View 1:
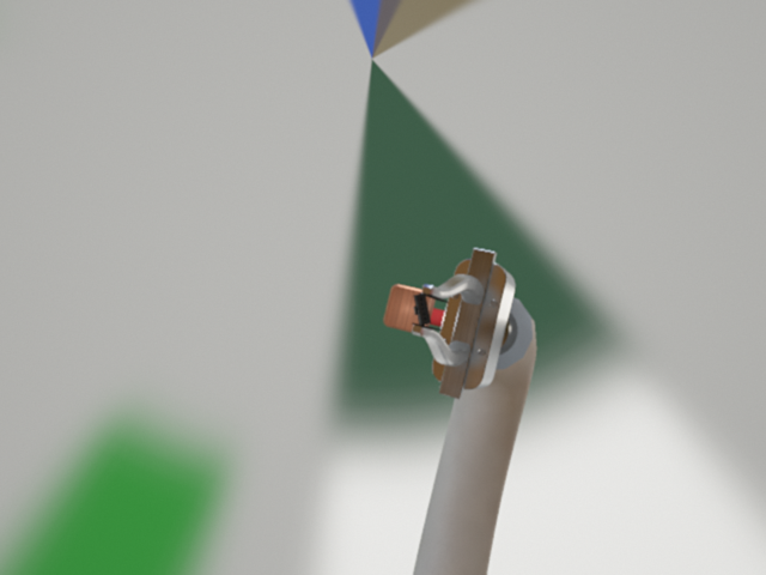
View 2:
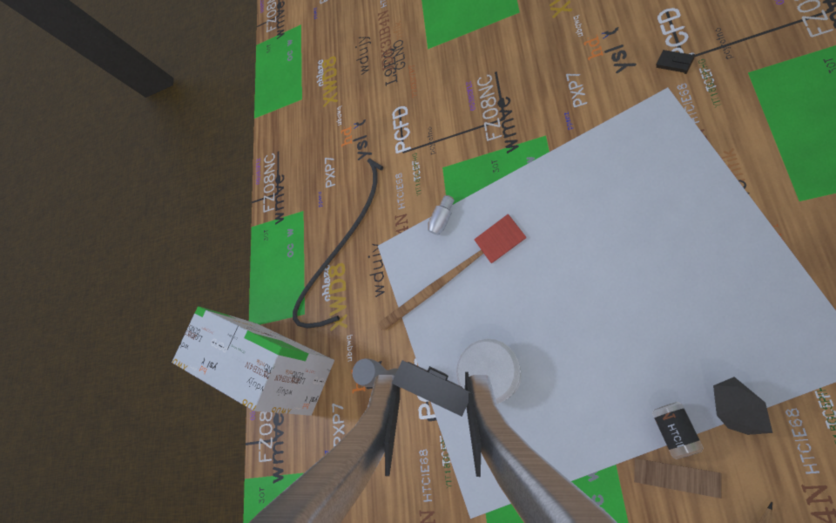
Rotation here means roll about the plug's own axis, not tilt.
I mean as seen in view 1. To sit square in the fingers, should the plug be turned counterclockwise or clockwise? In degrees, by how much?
clockwise, 25°
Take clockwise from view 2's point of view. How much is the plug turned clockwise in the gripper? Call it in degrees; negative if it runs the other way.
25
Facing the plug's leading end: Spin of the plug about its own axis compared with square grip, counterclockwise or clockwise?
counterclockwise
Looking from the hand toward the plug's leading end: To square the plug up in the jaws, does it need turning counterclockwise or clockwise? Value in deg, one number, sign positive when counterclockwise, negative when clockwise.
25
